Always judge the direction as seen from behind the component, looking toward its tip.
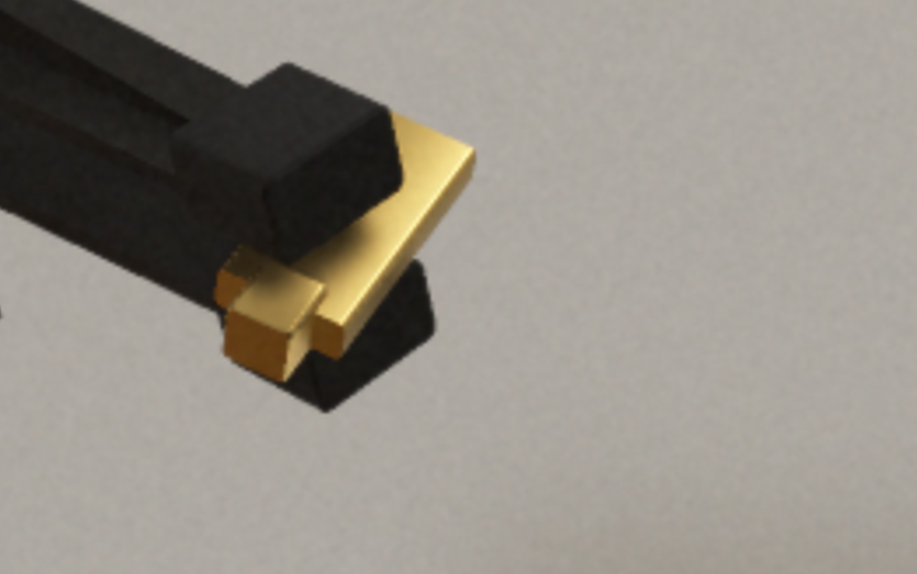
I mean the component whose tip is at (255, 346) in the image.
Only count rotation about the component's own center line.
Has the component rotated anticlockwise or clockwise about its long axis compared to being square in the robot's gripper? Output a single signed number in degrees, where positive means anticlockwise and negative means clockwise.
19.9
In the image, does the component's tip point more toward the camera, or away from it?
Toward
